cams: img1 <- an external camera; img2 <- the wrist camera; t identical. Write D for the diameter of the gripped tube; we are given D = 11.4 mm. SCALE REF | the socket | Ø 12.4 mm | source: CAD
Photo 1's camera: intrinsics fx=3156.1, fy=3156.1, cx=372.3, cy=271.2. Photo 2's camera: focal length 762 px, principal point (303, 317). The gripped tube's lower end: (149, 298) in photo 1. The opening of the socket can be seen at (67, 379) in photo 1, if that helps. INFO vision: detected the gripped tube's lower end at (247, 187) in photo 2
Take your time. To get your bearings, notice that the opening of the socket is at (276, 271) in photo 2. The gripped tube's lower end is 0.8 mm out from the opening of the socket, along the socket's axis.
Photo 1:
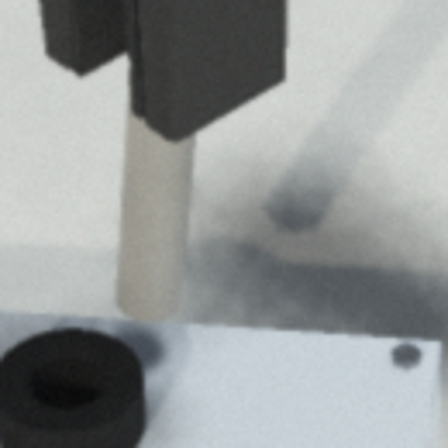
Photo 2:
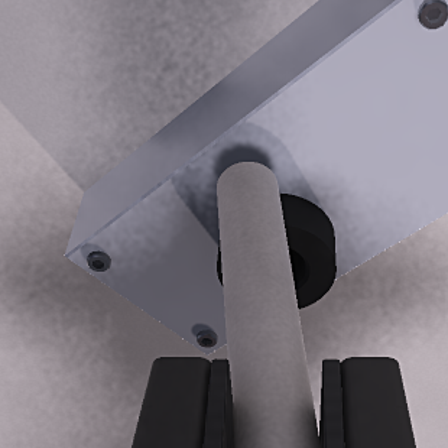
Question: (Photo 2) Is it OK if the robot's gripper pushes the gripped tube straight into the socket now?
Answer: No. Tilt the gripped tube's rear end 6 degrees left and 2 degrees farther from the camera, pivoting on its leading end. Move the gripped tube 6.5 mm right and 21.6 mm farther from the camera. Then push it straight in.
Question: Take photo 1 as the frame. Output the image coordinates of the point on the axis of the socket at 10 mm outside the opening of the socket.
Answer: (63, 334)
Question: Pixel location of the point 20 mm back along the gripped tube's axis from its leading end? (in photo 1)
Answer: (155, 212)
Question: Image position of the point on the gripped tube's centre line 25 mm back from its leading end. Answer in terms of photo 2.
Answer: (257, 276)
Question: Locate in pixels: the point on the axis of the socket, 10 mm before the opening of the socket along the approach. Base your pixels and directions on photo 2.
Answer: (275, 305)
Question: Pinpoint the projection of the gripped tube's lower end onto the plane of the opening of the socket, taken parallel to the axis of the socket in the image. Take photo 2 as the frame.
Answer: (247, 185)
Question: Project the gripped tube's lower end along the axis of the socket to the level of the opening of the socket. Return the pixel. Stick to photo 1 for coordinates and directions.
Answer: (149, 301)
